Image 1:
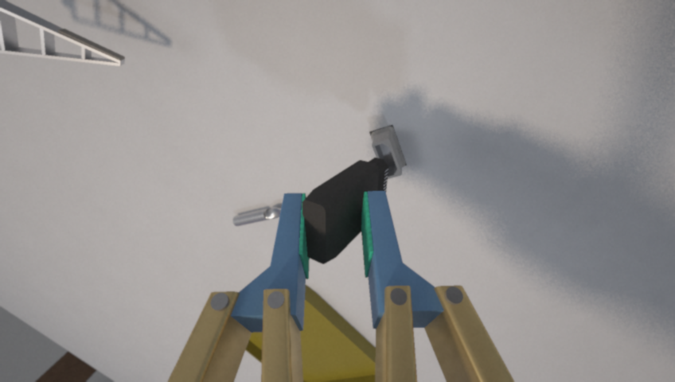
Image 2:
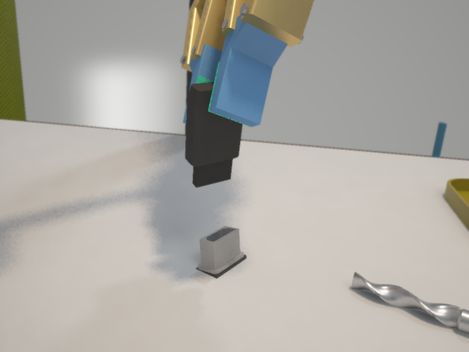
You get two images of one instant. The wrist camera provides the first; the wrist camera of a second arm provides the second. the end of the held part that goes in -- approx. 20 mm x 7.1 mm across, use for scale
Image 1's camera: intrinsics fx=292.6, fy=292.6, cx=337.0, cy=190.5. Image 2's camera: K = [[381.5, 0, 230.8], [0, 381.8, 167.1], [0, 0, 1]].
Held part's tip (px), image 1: (380,178)
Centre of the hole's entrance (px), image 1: (387,160)
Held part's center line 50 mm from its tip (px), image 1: (316,231)
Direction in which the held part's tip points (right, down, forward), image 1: [0.54, -0.39, 0.75]
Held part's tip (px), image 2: (210,180)
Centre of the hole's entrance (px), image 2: (219,234)
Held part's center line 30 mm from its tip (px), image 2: (214,127)
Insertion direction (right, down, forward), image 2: [0.05, 0.98, 0.20]
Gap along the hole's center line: 31 mm
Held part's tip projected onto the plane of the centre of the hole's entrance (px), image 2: (214,236)
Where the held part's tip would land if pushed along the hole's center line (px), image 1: (384,152)
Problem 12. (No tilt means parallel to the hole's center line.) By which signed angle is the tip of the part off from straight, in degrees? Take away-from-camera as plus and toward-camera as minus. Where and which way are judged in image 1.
+2°
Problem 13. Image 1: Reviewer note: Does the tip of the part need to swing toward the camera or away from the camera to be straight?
The tip needs to swing 2° toward the camera.
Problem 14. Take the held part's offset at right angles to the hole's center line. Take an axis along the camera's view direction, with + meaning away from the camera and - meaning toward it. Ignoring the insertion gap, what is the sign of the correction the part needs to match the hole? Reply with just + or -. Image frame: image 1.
+
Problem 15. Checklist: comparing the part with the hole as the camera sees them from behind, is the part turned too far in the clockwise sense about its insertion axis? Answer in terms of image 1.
Yes
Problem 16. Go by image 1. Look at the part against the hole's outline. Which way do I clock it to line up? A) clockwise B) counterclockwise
B
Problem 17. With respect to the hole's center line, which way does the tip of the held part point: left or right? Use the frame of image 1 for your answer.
Right
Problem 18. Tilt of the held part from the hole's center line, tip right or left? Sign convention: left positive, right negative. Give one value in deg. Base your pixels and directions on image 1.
-22
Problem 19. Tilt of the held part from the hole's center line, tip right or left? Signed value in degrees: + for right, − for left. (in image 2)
-7
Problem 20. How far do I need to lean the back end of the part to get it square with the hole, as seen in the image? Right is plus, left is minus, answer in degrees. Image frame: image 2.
-7°
